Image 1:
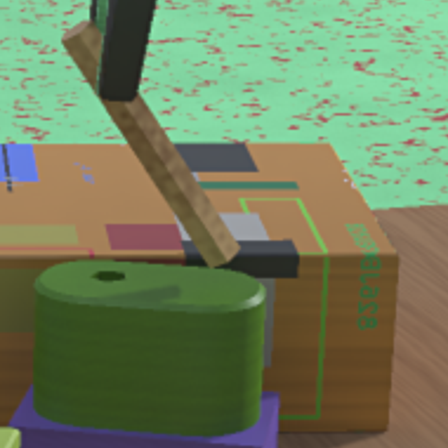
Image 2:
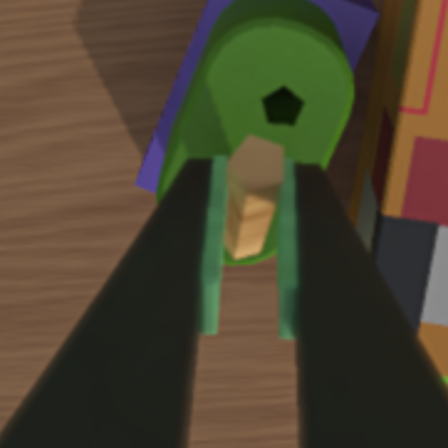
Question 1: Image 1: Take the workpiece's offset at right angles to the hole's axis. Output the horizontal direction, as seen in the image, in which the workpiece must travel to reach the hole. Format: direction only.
left
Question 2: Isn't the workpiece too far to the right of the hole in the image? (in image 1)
Yes
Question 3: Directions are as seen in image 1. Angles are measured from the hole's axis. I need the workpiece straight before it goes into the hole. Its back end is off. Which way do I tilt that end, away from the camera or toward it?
Away from the camera.
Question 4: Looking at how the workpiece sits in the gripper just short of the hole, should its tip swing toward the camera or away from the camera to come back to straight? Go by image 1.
Its tip should swing 6° toward the camera.
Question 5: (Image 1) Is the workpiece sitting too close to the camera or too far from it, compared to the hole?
Too close
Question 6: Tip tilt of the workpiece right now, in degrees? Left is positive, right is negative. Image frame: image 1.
-33°
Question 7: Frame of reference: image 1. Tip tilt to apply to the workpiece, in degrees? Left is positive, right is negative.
+33°
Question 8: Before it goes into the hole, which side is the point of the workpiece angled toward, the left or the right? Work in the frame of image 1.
It's angled toward the right.
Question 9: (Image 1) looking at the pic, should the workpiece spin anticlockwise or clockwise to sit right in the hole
clockwise
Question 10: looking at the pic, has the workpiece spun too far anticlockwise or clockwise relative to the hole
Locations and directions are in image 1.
anticlockwise
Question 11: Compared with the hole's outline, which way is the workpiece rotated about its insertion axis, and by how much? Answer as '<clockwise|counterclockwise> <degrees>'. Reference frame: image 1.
counterclockwise 20
